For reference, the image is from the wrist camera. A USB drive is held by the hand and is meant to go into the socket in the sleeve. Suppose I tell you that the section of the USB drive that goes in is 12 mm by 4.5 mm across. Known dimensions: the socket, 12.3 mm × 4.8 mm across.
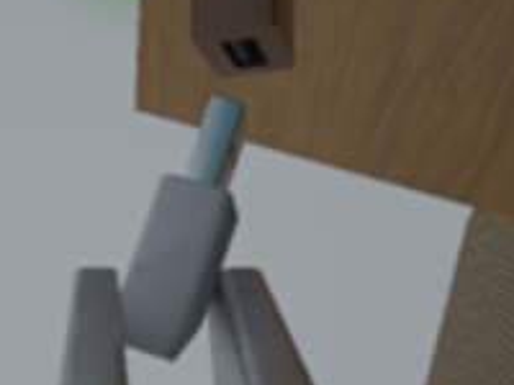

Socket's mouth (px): [245, 54]
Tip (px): [231, 113]
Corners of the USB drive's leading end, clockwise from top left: [211, 94], [244, 101], [249, 131], [219, 124]
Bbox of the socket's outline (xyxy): [218, 36, 270, 69]
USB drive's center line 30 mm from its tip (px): [160, 317]
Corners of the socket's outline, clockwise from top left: [218, 42], [255, 36], [270, 65], [236, 69]
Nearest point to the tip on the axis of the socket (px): [246, 112]
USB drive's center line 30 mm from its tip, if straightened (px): [233, 329]
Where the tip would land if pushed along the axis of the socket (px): [230, 56]
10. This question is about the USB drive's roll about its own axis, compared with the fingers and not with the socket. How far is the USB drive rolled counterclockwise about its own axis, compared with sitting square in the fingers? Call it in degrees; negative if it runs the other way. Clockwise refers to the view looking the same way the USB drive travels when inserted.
18
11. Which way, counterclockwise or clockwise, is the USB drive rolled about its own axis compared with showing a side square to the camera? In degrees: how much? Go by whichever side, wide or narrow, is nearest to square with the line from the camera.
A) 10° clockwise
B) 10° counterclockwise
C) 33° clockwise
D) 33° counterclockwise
B
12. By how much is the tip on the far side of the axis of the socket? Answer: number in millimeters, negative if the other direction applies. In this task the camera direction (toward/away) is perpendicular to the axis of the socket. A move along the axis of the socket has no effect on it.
0
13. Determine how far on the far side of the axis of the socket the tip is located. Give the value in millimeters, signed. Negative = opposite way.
0
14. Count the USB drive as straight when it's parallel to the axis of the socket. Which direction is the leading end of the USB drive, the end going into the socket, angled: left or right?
right
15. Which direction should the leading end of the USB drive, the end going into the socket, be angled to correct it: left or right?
left
